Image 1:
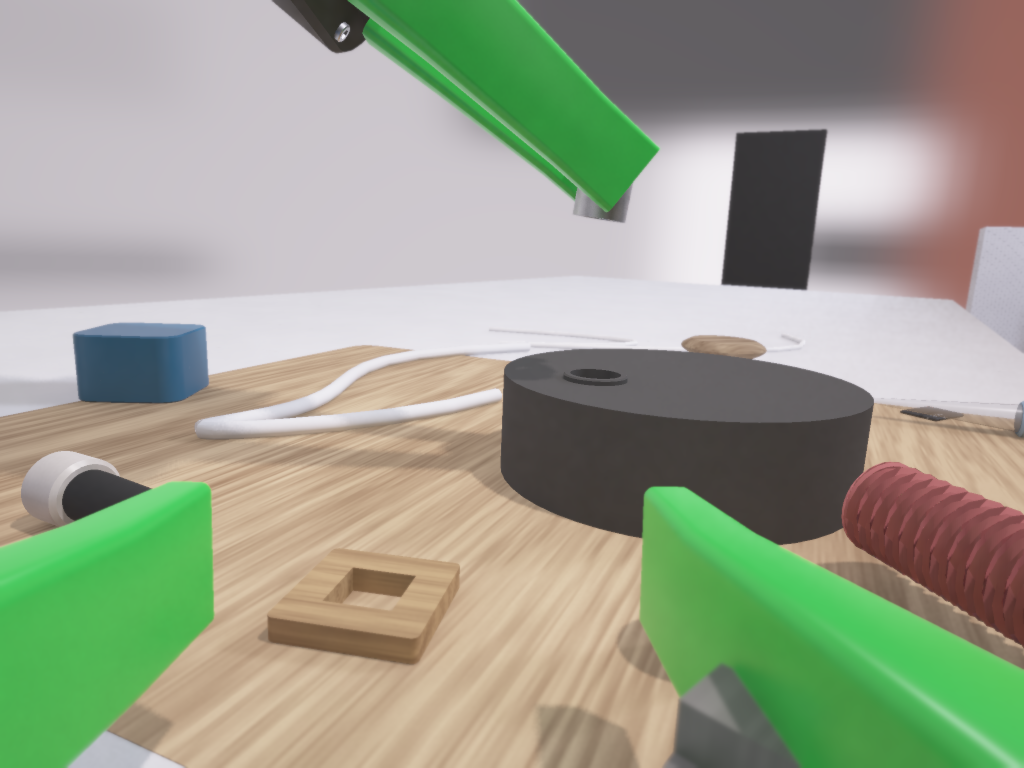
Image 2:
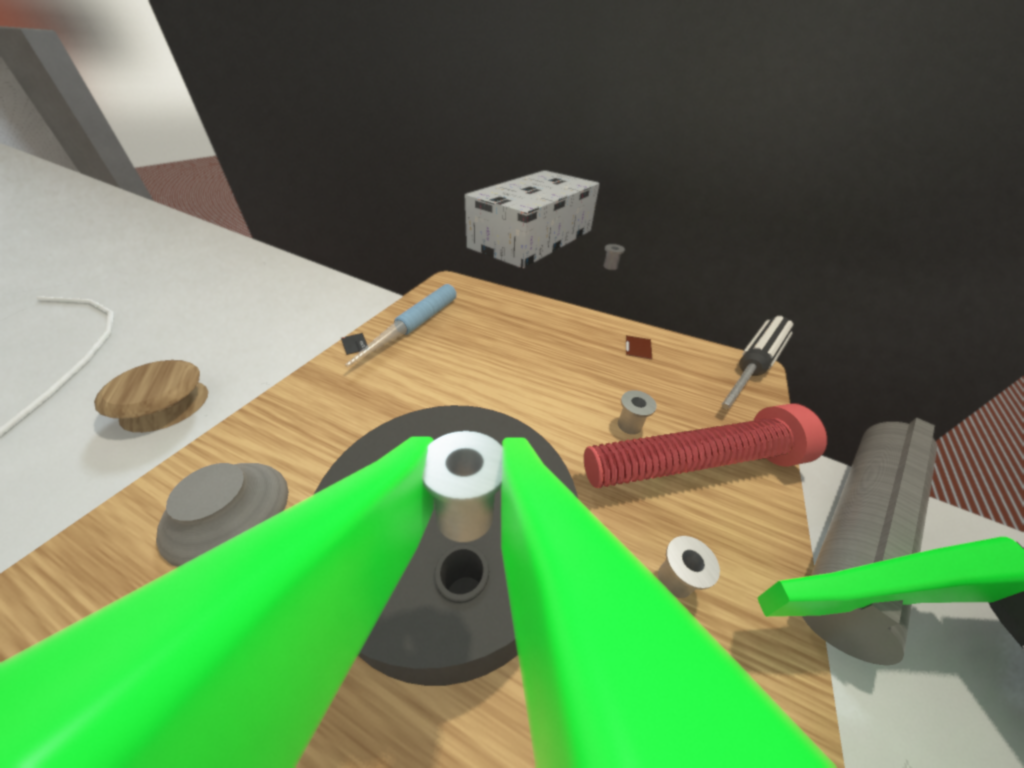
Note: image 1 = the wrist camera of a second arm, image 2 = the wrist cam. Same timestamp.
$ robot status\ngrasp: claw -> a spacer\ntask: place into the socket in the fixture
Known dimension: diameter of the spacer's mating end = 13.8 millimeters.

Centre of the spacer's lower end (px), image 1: (598, 218)
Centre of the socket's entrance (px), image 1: (595, 373)
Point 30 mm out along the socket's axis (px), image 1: (602, 263)
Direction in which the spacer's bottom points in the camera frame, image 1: [-0.17, 0.96, 0.23]
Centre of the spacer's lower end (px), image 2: (464, 515)
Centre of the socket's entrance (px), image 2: (461, 570)
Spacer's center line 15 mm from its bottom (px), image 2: (464, 474)
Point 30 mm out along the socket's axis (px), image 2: (456, 527)
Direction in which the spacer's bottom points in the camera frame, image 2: [-0.07, 0.81, 0.58]
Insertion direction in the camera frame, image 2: [-0.05, 0.73, 0.68]
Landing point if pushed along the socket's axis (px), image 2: (470, 578)
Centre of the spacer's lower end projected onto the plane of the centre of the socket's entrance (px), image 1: (588, 375)
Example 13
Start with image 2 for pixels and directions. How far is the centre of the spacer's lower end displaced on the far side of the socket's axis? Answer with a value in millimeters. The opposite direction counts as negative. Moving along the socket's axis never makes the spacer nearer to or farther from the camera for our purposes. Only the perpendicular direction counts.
-3
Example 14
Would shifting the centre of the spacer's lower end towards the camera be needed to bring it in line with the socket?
No
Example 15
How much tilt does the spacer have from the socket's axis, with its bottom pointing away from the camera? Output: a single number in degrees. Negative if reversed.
-7
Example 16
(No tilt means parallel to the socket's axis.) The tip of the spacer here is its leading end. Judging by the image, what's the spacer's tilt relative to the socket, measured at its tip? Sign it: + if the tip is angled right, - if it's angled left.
-3°
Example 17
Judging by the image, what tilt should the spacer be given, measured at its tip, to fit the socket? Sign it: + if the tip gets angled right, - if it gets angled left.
3°
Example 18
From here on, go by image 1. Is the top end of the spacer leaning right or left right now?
Right
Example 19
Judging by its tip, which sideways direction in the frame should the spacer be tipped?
Right
